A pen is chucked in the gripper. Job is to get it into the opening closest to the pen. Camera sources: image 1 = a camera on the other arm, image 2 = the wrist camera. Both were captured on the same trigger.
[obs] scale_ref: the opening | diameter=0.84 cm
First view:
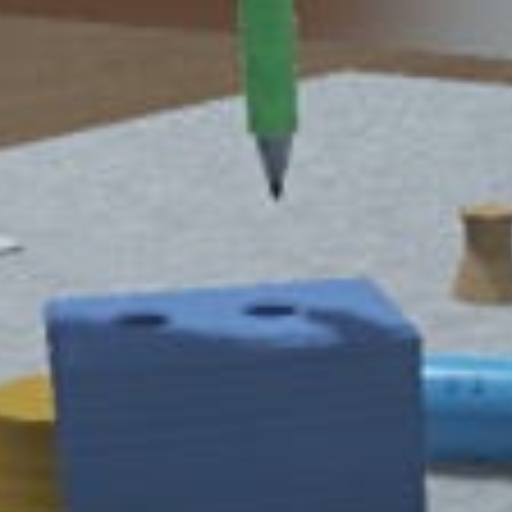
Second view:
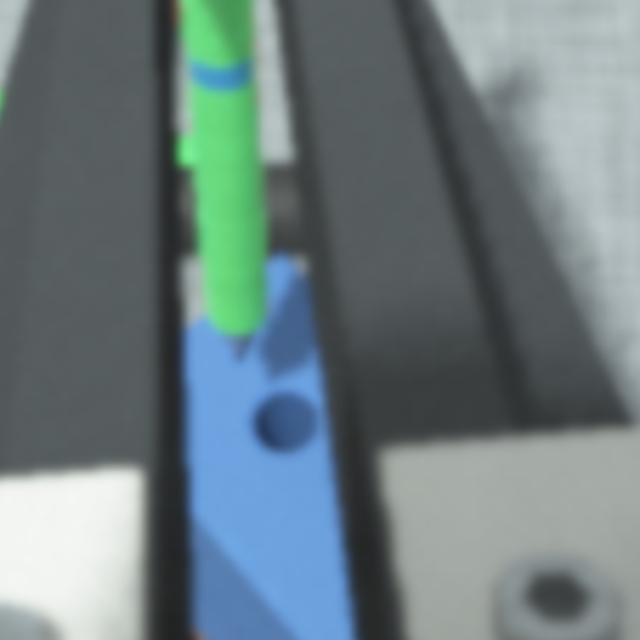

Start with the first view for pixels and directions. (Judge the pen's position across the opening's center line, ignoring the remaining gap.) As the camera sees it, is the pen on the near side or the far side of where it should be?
the far side

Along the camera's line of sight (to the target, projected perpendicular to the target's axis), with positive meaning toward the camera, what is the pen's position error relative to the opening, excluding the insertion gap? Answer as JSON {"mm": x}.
{"mm": -4}

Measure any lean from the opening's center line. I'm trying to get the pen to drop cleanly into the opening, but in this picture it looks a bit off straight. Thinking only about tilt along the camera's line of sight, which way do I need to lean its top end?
Away from the camera

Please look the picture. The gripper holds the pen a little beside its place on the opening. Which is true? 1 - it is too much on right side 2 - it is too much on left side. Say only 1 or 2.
1

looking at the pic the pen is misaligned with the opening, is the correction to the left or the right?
to the left

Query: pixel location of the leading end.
x=277, y=201

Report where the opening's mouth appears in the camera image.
x=271, y=308

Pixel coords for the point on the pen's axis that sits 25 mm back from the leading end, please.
x=268, y=32

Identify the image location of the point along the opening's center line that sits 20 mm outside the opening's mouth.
x=264, y=176

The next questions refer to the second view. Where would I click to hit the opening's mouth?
x=285, y=418

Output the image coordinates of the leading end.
x=240, y=359

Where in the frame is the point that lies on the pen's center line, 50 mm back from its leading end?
x=224, y=89

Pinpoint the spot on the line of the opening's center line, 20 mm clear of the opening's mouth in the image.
x=270, y=332

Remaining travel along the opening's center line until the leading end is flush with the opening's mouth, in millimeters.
15 mm

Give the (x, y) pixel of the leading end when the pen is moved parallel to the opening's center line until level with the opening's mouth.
x=253, y=424

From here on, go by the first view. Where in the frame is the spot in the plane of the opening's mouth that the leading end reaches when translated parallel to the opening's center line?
x=282, y=301
